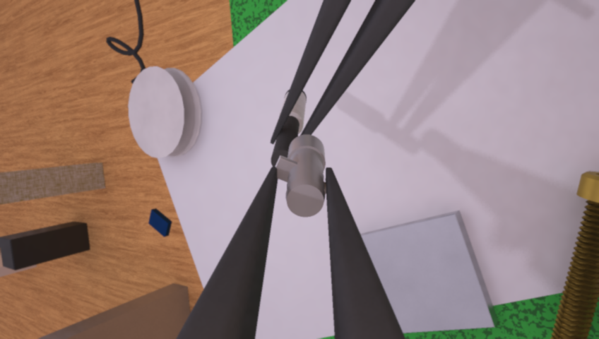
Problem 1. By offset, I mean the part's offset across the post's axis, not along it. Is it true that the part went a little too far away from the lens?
No
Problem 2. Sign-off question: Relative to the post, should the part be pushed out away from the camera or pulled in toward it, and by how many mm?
Out away from the camera, 6.9 mm
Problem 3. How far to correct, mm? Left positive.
10.5 mm
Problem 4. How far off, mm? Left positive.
-10.5 mm
